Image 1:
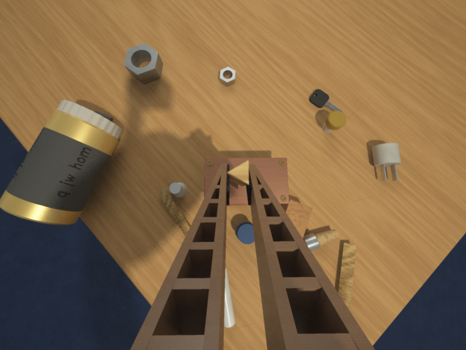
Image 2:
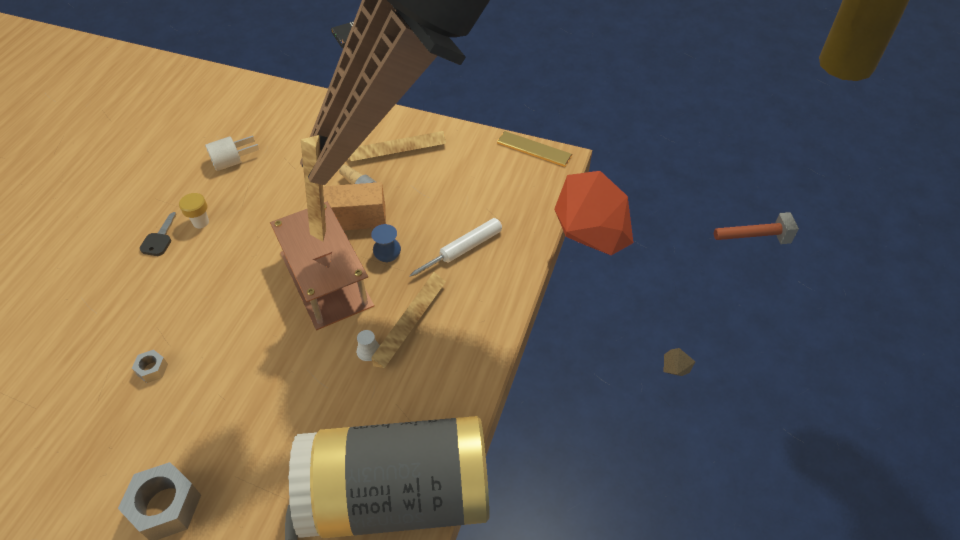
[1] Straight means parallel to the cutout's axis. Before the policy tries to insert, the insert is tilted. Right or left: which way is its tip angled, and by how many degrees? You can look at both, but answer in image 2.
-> Left, 7 degrees
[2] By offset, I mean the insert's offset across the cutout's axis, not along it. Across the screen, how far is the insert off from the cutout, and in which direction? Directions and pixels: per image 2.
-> 1.3 mm to the right
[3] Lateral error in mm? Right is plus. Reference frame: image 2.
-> 1.3 mm
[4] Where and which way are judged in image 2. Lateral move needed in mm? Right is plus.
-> -1.3 mm
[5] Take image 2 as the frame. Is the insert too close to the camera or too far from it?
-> Too far
